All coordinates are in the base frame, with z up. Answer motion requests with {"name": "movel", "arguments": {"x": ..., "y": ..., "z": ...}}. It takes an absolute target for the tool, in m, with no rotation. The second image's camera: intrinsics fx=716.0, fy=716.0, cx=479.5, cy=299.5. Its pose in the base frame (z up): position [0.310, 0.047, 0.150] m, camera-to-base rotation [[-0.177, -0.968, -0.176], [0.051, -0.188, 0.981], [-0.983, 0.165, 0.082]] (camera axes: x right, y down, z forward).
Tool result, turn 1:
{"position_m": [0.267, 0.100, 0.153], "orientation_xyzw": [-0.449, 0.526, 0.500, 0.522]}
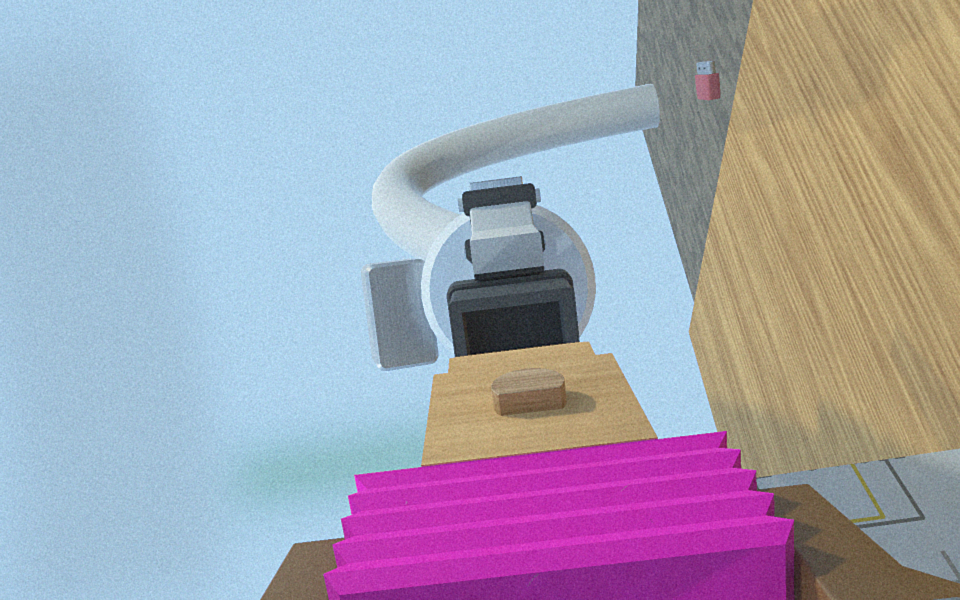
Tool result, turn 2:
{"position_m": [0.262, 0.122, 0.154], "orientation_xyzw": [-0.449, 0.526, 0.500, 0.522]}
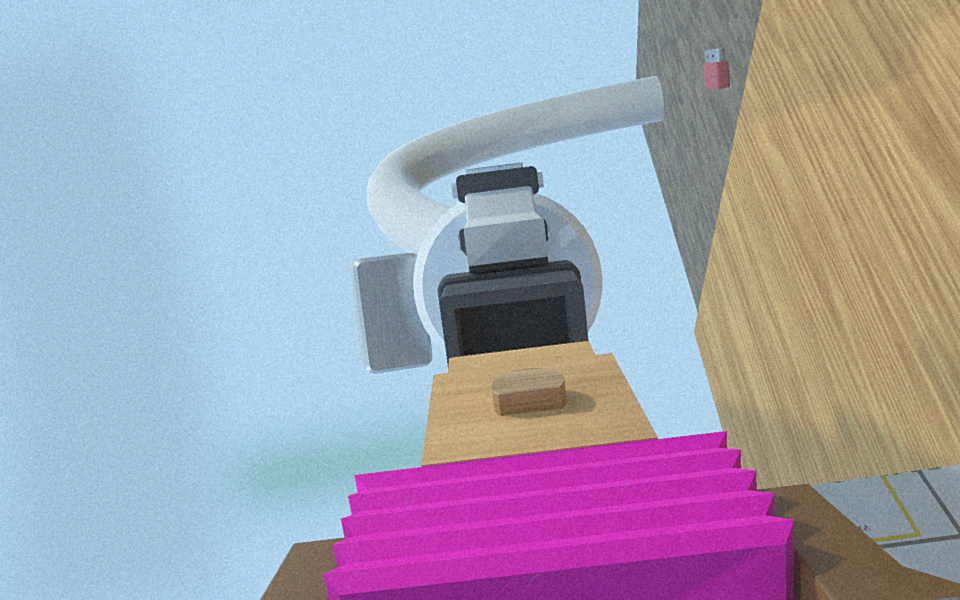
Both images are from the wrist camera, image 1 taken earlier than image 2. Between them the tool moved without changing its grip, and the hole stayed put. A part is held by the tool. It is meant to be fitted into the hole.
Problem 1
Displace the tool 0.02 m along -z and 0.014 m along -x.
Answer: {"name": "movel", "arguments": {"x": 0.248, "y": 0.122, "z": 0.134}}

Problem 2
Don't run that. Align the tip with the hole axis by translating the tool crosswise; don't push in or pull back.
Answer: {"name": "movel", "arguments": {"x": 0.265, "y": 0.122, "z": 0.154}}

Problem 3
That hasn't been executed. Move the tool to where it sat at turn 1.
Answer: {"name": "movel", "arguments": {"x": 0.267, "y": 0.100, "z": 0.153}}

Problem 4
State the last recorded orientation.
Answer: [-0.449, 0.526, 0.500, 0.522]
